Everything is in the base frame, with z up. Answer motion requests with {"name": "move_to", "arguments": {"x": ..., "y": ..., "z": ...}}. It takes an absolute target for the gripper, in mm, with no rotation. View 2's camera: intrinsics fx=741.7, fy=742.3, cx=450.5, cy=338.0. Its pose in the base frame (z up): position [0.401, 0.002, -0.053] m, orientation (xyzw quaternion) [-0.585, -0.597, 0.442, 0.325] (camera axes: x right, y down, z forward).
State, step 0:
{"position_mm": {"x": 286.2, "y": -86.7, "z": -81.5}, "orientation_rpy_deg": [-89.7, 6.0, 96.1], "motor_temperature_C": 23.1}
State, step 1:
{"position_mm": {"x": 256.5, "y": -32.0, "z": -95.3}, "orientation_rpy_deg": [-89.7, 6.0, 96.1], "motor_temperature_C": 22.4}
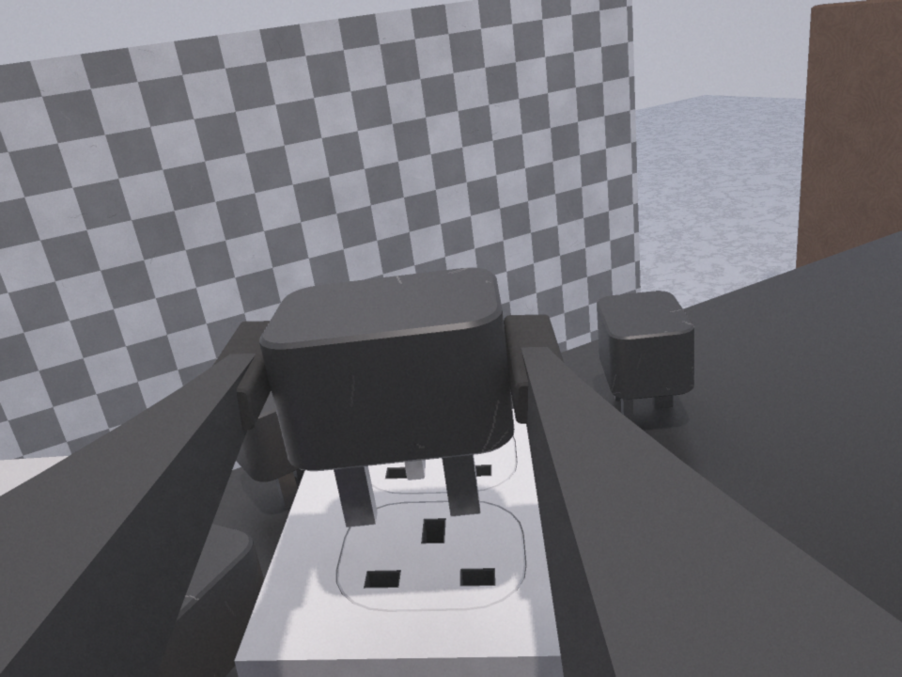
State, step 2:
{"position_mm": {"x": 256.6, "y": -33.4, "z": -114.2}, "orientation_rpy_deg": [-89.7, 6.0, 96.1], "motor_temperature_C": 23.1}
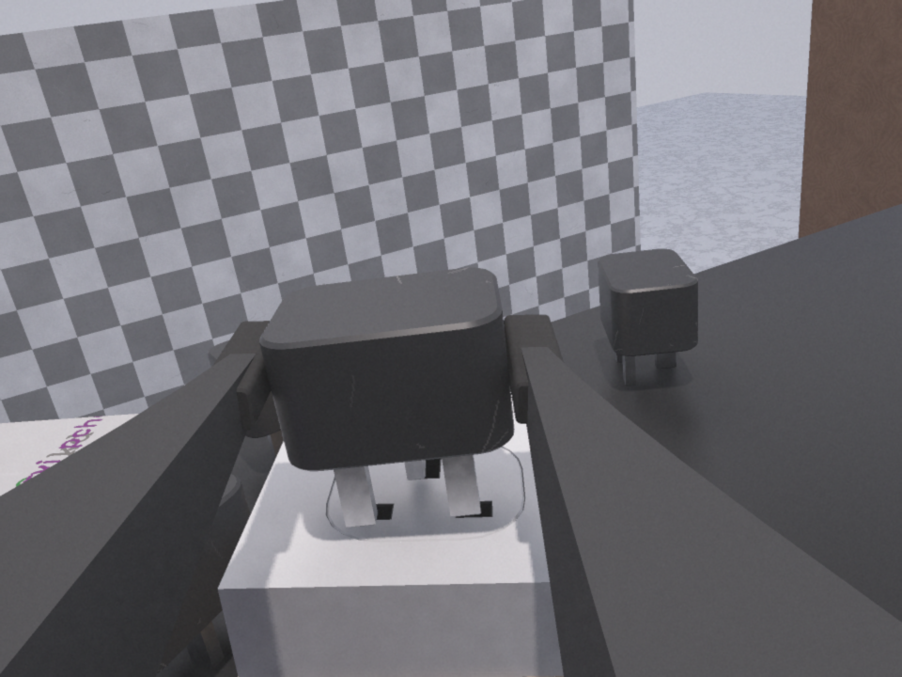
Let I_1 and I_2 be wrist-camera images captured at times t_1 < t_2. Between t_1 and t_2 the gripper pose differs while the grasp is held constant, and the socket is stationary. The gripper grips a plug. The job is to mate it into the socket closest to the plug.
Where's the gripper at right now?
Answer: {"x": 256.6, "y": -33.4, "z": -114.2}
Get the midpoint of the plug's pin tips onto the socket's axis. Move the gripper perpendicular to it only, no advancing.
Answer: {"name": "move_to", "arguments": {"x": 250.1, "y": -32.0, "z": -114.3}}
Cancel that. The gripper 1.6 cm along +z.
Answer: {"name": "move_to", "arguments": {"x": 256.6, "y": -33.4, "z": -98.2}}
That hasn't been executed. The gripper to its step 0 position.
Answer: {"name": "move_to", "arguments": {"x": 286.2, "y": -86.7, "z": -81.5}}
